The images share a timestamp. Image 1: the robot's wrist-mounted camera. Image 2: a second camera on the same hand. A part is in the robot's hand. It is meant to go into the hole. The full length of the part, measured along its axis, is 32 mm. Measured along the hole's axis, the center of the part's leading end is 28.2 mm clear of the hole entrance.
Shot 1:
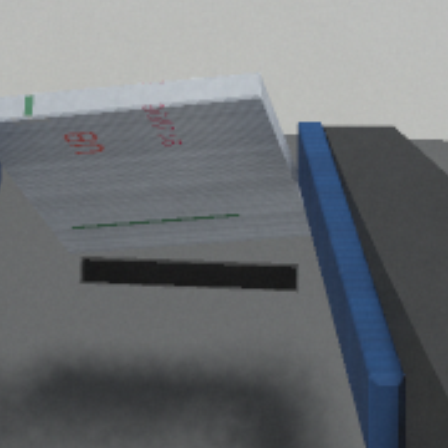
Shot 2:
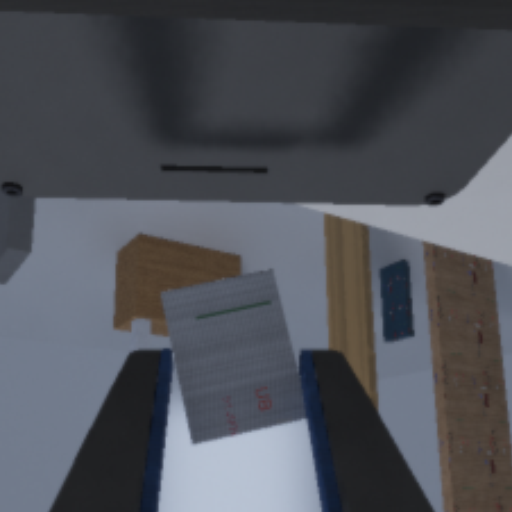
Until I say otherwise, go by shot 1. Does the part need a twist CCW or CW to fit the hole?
It needs a 2° twist CW.
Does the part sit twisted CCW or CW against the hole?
It sits twisted 2° CCW.
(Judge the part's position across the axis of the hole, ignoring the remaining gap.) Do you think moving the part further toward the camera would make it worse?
Yes
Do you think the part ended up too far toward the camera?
Yes
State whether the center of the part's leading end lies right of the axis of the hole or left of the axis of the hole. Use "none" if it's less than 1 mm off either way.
none
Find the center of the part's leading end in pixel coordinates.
[191, 234]
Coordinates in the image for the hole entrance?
[189, 273]
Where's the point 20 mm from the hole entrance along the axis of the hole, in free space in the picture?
[193, 213]
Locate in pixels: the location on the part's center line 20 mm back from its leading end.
[145, 154]
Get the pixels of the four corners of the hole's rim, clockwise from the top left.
[82, 258], [296, 266], [296, 289], [81, 281]
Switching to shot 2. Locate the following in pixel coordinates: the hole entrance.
[215, 169]
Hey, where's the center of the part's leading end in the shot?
[216, 281]
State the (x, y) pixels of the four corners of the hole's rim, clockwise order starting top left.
[161, 165], [268, 168], [267, 173], [161, 171]
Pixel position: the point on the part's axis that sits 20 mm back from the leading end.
[237, 373]
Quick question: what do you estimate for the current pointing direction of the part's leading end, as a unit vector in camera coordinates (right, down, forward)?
[-0.22, -0.95, 0.20]
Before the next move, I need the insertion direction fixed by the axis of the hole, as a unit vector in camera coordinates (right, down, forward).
[0.00, -0.97, 0.23]
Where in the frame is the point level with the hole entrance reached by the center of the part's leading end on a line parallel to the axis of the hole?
[217, 159]
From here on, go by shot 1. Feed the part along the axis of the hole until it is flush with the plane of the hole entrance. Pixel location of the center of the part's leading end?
[185, 317]
